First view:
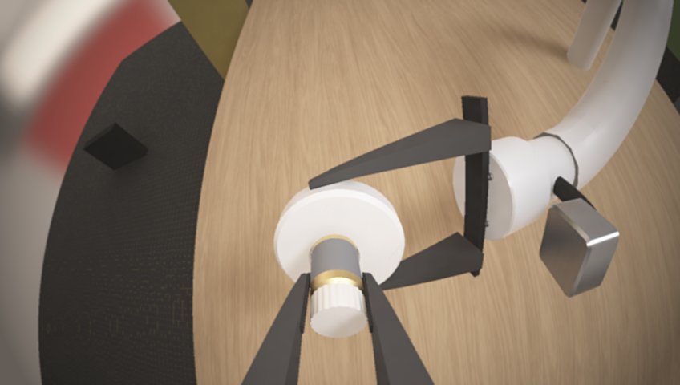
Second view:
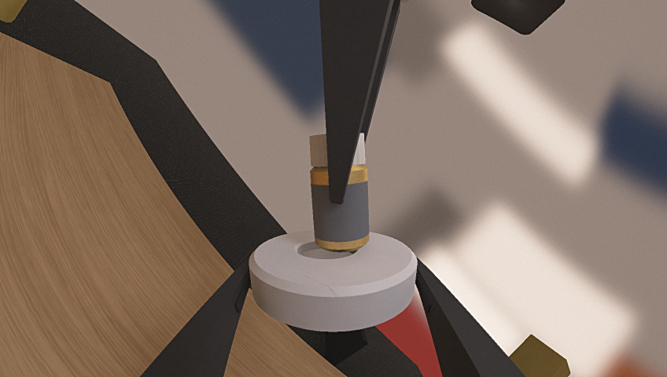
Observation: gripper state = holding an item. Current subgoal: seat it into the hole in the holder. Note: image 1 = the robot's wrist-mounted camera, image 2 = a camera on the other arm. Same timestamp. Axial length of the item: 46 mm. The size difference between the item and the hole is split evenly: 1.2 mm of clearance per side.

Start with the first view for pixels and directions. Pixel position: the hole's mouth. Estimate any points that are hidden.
[334, 258]

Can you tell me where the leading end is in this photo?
[334, 250]

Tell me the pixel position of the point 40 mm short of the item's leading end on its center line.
[338, 311]

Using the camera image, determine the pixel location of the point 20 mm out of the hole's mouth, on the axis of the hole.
[334, 283]

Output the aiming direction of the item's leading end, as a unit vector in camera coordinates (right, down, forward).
[-0.06, -0.45, 0.89]

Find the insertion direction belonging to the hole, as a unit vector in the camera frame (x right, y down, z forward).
[-0.02, -0.41, 0.91]

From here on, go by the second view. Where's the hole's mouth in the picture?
[326, 247]

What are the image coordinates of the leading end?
[342, 243]

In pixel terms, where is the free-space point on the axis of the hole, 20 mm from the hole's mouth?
[326, 202]

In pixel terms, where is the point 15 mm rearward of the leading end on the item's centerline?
[340, 210]

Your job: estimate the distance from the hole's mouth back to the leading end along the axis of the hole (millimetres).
2.1 mm

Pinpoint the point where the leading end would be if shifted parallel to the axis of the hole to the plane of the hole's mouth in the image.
[342, 248]

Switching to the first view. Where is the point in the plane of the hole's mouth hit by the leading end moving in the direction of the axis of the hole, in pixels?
[334, 247]

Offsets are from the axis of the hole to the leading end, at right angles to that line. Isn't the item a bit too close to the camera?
Yes

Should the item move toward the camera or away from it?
away

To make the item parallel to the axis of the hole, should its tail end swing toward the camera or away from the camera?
Toward

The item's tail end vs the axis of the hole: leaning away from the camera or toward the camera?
Away

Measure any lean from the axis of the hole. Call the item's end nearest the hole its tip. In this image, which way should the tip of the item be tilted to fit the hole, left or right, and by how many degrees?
Right, 2 degrees
